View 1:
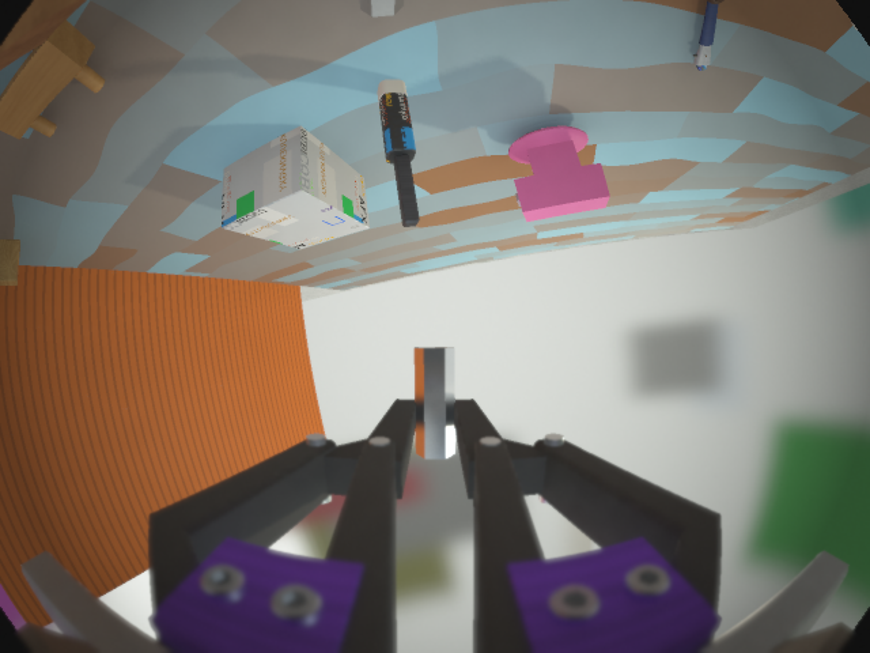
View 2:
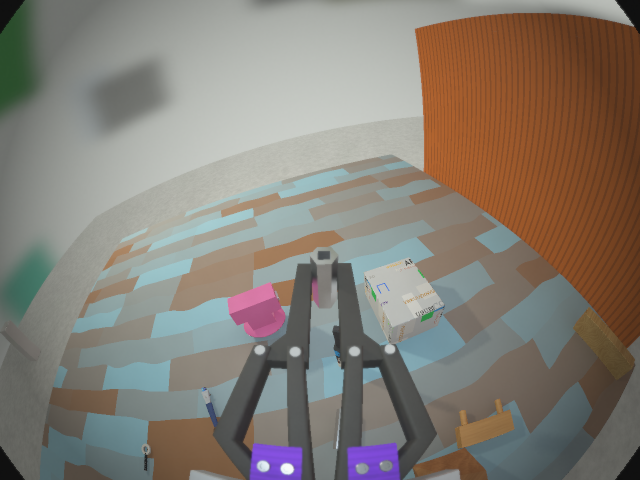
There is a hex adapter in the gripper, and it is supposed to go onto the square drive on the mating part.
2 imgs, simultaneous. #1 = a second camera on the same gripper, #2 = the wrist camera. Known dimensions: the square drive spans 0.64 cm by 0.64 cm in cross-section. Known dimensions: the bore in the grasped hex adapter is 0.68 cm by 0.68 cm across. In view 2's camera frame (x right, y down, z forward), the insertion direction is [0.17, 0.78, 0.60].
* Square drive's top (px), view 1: (411, 225)
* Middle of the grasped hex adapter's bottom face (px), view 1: (434, 347)
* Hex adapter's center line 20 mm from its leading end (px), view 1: (434, 399)
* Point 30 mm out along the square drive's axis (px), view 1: (422, 295)
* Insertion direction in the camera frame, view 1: [-0.16, -0.99, 0.00]
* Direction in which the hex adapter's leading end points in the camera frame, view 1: [-0.01, -1.00, 0.05]
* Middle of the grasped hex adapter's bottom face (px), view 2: (324, 300)
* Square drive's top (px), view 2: (336, 328)
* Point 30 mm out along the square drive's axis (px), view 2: (331, 308)
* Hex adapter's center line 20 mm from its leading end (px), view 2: (324, 281)
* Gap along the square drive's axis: 50.6 mm
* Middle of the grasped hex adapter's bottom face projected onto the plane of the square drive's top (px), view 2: (334, 336)
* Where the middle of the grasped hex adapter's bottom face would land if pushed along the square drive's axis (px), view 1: (414, 218)

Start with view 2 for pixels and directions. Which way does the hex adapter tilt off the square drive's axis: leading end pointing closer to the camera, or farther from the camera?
Farther

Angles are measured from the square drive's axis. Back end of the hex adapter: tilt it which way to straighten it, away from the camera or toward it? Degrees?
Away from the camera, 5°

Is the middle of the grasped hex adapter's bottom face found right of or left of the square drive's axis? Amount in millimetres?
3.2 mm left

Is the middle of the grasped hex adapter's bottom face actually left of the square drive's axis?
Yes

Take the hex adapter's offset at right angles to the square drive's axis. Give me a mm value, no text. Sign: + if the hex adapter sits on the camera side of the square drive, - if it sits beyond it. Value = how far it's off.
7.5

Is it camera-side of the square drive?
Yes.

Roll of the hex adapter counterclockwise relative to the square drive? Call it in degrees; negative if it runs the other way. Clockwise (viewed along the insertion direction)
15
